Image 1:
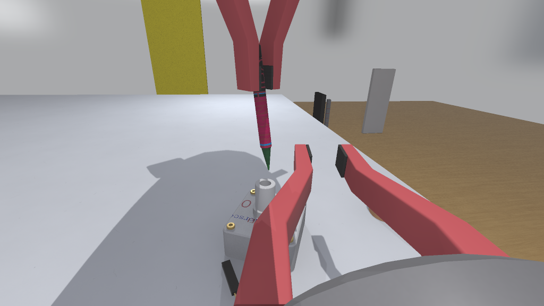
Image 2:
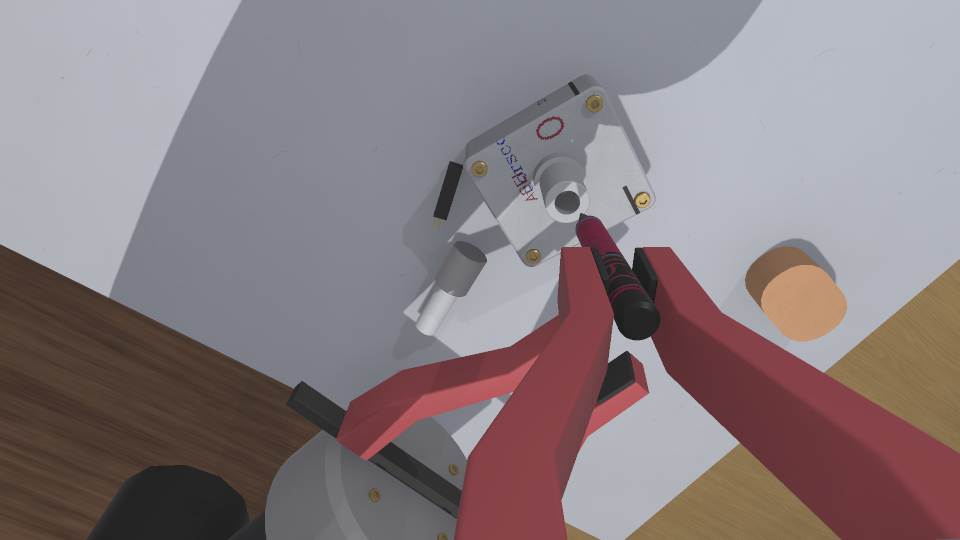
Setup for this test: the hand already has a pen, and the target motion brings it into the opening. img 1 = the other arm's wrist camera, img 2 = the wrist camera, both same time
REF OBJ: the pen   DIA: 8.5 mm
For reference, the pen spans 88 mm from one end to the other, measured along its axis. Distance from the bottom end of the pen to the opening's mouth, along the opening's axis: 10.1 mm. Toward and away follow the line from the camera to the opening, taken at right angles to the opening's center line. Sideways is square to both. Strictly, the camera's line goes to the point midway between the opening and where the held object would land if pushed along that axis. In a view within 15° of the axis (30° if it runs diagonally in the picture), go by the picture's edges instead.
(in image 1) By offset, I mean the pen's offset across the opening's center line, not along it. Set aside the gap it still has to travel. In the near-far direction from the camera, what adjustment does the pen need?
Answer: Move it nearer the camera.

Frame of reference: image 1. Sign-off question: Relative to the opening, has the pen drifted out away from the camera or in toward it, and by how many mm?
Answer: Out away from the camera, 2.2 mm

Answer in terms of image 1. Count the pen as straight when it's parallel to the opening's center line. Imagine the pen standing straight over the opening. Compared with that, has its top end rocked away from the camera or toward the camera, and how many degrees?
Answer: Away from the camera, 5 degrees.

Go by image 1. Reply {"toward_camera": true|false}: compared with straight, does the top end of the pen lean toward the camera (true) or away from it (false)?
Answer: {"toward_camera": false}

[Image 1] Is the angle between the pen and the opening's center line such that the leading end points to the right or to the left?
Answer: right
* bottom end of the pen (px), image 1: [268, 170]
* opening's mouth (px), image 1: [265, 183]
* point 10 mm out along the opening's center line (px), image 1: [265, 171]
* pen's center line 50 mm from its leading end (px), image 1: [260, 103]
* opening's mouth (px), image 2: [567, 202]
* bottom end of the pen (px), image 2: [581, 214]
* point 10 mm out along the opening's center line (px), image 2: [571, 213]
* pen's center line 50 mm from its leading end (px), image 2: [606, 262]
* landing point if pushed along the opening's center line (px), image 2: [576, 202]
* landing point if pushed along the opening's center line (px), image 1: [268, 181]

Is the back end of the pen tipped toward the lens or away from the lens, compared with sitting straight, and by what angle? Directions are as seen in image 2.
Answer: Toward the lens, 9°
